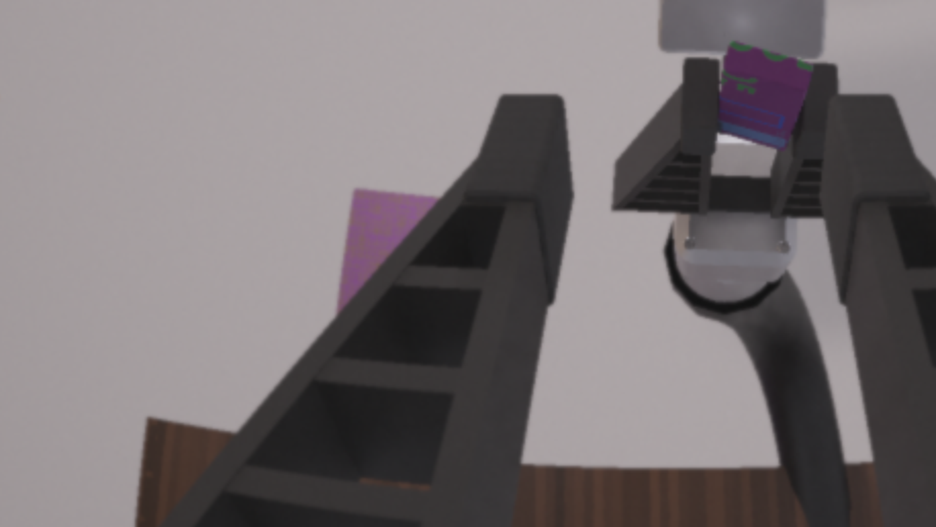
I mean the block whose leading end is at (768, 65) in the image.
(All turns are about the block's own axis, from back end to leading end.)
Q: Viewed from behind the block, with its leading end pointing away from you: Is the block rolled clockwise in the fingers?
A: No
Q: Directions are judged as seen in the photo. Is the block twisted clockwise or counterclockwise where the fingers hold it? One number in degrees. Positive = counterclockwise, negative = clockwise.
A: -15
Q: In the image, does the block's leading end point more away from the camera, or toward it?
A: Toward
